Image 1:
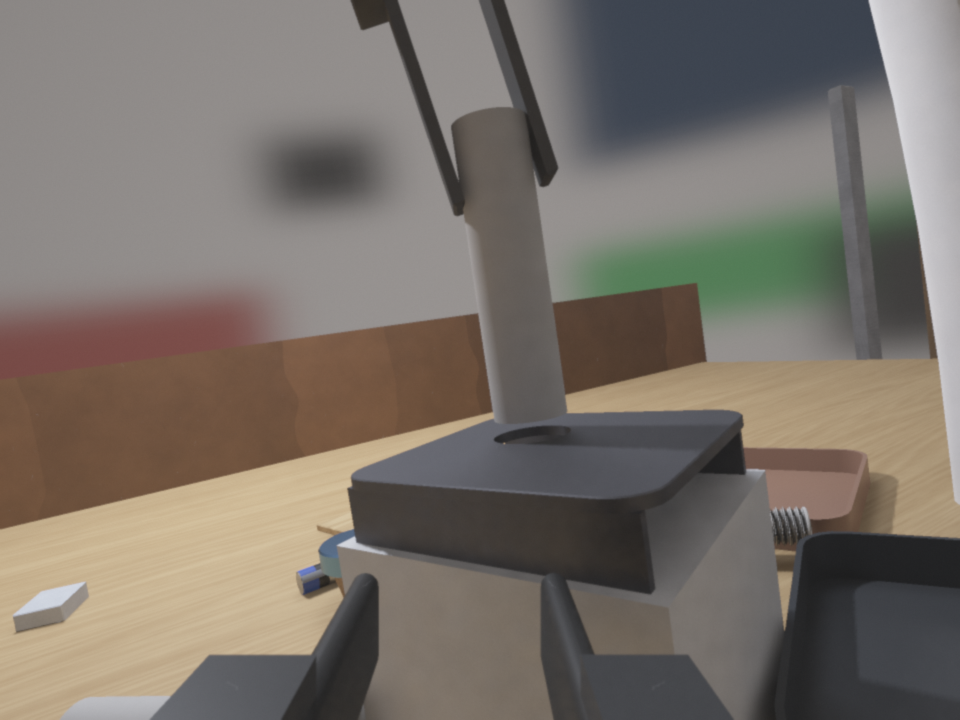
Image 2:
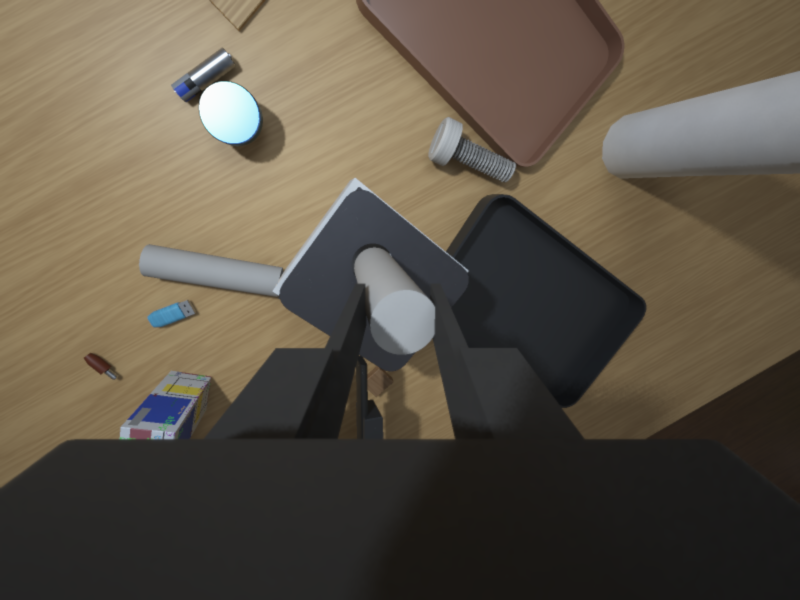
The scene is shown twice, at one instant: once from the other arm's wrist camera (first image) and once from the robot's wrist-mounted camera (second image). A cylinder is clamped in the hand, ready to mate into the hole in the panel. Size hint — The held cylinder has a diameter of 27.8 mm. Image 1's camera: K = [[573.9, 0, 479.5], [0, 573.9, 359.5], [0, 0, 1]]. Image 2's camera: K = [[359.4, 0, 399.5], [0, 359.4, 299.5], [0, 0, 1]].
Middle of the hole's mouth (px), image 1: (532, 434)
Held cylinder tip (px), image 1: (530, 415)
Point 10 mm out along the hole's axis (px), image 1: (528, 408)
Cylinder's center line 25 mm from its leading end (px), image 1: (521, 350)
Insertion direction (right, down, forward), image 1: [0.15, 0.99, 0.06]
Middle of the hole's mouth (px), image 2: (372, 264)
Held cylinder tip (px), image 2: (374, 267)
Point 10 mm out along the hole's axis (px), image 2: (374, 267)
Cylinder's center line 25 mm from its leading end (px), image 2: (378, 275)
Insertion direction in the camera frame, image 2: [-0.18, -0.29, 0.94]
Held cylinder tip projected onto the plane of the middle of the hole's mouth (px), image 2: (373, 265)
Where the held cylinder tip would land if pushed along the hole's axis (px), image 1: (533, 434)
